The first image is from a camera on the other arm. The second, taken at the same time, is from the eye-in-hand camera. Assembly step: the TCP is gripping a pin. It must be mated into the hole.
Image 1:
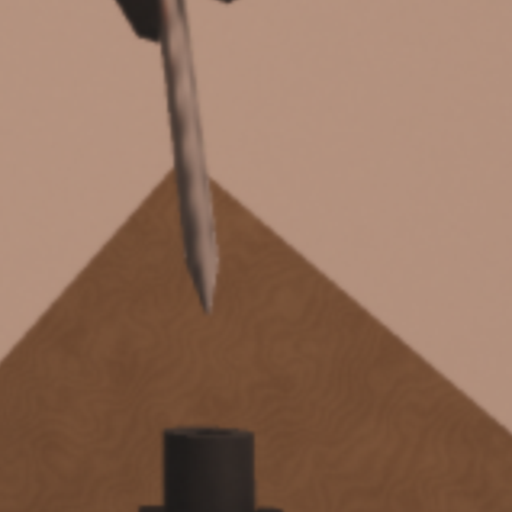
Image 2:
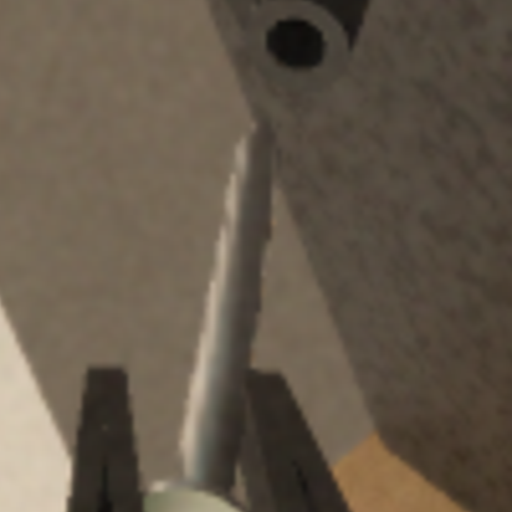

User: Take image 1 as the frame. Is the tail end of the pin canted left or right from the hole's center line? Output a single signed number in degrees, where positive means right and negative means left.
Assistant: -5.8
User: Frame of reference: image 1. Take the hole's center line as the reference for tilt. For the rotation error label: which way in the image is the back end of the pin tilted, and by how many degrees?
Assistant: Left, 5.8°
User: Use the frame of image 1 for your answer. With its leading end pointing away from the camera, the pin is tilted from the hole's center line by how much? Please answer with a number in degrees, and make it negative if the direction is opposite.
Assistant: -4.0
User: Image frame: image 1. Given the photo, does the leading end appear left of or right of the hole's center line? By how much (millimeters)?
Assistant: right, 0.3 mm
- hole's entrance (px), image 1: [207, 431]
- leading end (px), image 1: [208, 313]
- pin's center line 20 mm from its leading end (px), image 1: [190, 169]
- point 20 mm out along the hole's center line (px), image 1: [204, 276]
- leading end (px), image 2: [265, 116]
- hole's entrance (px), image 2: [296, 45]
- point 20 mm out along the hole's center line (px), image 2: [257, 139]
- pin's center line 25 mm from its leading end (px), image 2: [240, 267]
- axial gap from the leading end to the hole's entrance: 15.1 mm
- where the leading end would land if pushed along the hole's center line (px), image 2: [294, 47]
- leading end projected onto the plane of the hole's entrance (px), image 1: [210, 431]
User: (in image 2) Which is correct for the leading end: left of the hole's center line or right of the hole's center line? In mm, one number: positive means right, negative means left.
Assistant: -0.2
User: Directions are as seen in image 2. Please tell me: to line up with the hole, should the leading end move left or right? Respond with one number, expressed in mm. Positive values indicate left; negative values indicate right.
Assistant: -0.2
